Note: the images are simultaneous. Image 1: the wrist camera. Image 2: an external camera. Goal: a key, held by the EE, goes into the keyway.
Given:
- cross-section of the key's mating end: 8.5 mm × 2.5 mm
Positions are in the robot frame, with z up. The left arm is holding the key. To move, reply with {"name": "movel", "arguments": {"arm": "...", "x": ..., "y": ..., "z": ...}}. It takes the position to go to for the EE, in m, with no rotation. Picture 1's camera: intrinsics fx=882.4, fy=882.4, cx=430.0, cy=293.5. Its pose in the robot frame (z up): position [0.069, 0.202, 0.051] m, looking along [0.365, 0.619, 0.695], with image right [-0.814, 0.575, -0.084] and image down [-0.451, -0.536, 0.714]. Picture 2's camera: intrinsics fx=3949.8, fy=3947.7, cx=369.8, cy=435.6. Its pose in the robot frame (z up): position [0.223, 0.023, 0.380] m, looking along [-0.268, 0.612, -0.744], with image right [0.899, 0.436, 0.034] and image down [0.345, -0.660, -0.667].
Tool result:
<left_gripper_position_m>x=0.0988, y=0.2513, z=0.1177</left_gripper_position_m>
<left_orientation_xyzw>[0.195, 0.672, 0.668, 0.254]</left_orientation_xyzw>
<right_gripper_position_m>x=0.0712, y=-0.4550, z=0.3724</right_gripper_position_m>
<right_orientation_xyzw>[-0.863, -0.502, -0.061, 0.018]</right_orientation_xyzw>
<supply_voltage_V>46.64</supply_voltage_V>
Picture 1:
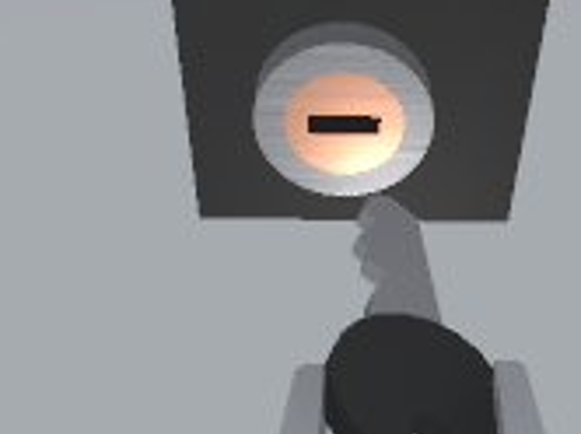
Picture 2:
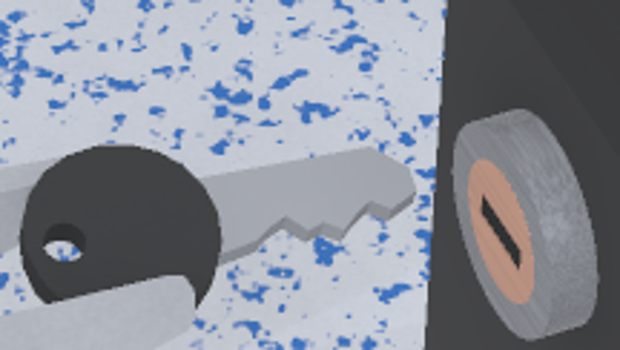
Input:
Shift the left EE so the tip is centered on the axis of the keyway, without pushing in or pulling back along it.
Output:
{"name": "movel", "arguments": {"arm": "left", "x": 0.1018, "y": 0.2488, "z": 0.1121}}
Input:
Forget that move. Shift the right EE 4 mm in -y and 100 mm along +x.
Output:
{"name": "movel", "arguments": {"arm": "right", "x": 0.1712, "y": -0.4590, "z": 0.3724}}
